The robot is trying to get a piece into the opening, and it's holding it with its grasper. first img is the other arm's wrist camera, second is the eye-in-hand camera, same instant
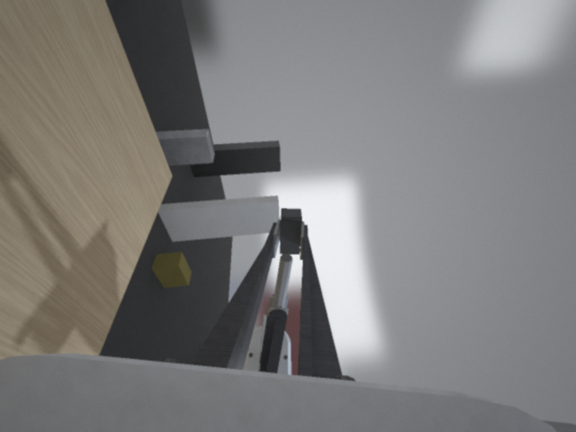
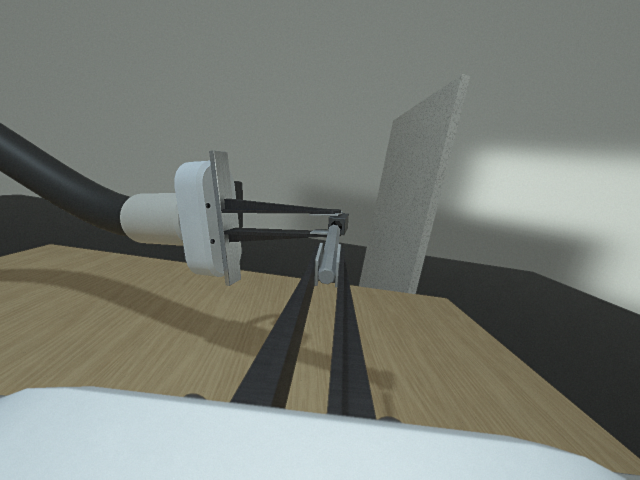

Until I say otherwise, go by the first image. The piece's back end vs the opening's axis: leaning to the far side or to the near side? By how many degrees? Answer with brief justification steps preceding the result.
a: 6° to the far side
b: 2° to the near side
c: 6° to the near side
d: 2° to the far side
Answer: Tip at [286, 257]
50 mm back along its center line: [279, 301]
If it were straight, that would be at [284, 307]
The difference has a component of 4.8 px to the far side
At about 0.97 px/mm, that's 4.8 / 0.97 = 4.9 mm
Its back end leans asin(4.9 / 50) = 6° that way, so its tip points to the near side
Final answer: a
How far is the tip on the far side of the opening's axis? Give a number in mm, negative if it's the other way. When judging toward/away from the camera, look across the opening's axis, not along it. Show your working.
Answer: The first image: tip at [286, 257], opening at [289, 248]
The second image: tip at [334, 230], opening at [336, 226]
Let g be the gap along the axis, d the offset away from the first image's camera, and s the offset to the right in the first image
s ≈ -1.7 mm
In the first image it looks 6.0 mm out along the axis: 0.81 g - 0.58 d = 6.0
In the second image it looks 0.3 mm across the axis (right is positive): 0.83 d - 0.55 s = 0.3
Solving: g = 6.9 mm, d = -0.8 mm
Final answer: -0.8
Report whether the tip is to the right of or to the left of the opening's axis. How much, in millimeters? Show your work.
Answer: Tip at [286, 257], opening at [289, 248]
Gap along the axis ≈ 6.9 mm
Pushed straight in, it lands at [287, 249]
Its miss has a component of 2.4 px left
Scale that way ≈ 1.43 px/mm
Offset = 2.4 / 1.43 = 1.7 mm
Final answer: 1.7 mm left
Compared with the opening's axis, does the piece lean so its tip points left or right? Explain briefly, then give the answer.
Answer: Tip at [286, 257]
50 mm back along its center line: [279, 301]
If it were straight, that would be at [284, 307]
The difference has a component of 5.5 px left
At about 1.23 px/mm, that's 5.5 / 1.23 = 4.5 mm
Its back end leans asin(4.5 / 50) = 5° that way, so its tip points right
Final answer: Right
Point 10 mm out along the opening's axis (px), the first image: [288, 260]
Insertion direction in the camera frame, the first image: [0.04, -0.88, -0.47]
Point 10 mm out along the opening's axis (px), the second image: [334, 229]
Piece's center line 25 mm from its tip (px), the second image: [332, 240]
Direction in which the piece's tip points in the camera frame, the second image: [0.10, -0.33, 0.94]
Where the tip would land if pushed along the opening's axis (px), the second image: [335, 228]
